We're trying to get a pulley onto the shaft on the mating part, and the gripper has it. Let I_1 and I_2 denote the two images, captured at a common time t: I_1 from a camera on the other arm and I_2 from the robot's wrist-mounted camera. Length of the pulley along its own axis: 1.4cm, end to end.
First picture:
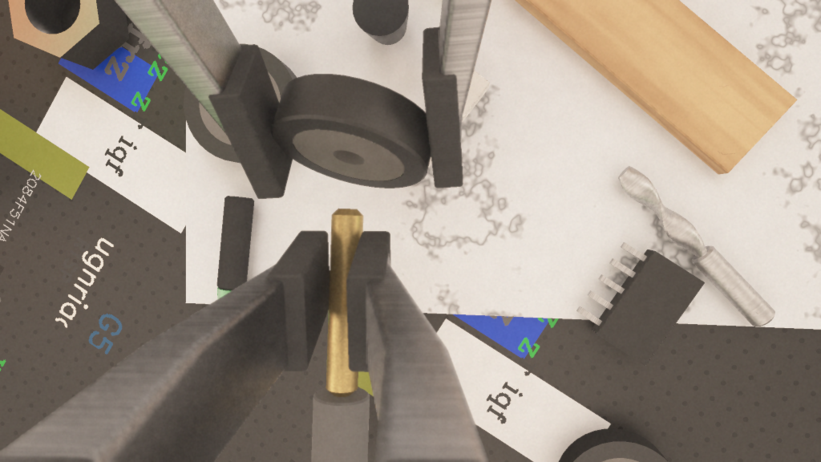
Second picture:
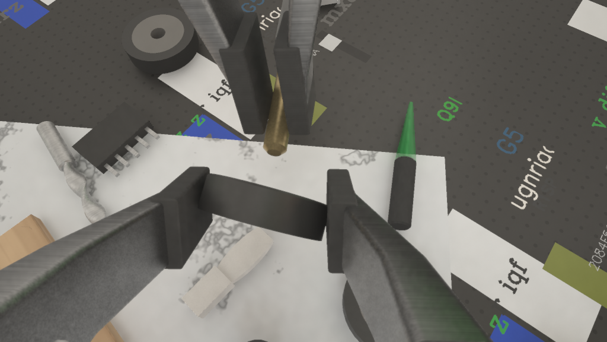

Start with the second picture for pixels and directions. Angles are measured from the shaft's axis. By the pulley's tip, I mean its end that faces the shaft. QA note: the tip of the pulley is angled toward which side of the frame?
Right

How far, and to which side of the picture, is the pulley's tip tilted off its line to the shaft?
6° to the right

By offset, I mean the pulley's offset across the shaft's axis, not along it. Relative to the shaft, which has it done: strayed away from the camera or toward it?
away

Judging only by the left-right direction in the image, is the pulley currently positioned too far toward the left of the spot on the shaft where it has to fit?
No

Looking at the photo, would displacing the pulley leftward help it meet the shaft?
Yes

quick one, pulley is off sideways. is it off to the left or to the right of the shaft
to the right

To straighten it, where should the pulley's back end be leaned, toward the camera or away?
It should be leaned toward the camera.

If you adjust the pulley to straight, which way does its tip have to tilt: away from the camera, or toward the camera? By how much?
Away from the camera, 19 degrees
